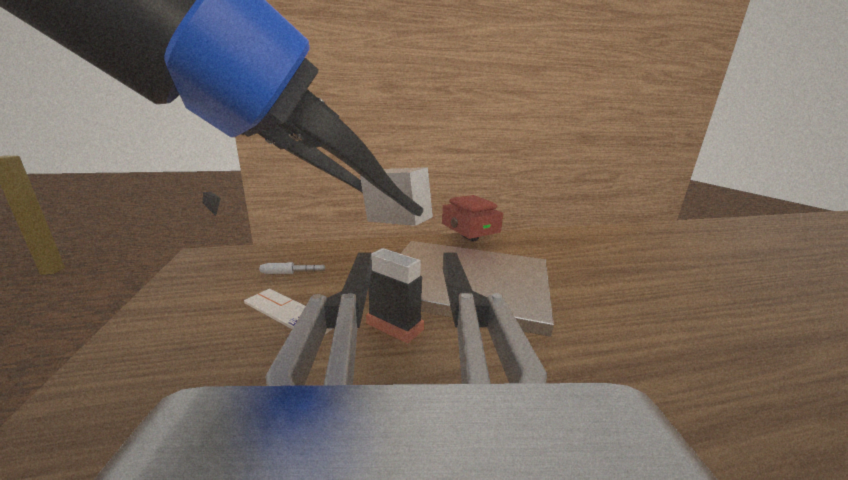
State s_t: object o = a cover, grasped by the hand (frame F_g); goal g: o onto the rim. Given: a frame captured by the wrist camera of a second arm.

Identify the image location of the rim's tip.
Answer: (394, 257)

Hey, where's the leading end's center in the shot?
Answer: (399, 219)

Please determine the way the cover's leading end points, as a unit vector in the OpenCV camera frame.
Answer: [0.11, 0.94, 0.32]

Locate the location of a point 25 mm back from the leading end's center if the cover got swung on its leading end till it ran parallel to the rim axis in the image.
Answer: (399, 179)

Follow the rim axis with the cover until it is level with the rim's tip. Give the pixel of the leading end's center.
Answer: (399, 264)

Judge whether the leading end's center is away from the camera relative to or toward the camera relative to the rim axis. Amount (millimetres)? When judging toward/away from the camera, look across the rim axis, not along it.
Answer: Toward, 10.4 mm

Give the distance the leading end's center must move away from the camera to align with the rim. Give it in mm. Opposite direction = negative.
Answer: +10.4

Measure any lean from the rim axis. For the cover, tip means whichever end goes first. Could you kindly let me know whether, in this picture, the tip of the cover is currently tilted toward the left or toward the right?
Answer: The tip is tilted toward the right.

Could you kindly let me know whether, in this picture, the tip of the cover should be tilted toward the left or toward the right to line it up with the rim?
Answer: The tip should be tilted toward the left.

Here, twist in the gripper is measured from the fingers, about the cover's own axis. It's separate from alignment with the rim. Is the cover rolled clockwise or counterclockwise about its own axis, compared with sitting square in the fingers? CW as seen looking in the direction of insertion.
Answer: Counterclockwise

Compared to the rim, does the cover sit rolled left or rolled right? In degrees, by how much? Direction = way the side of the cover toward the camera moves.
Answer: 0°
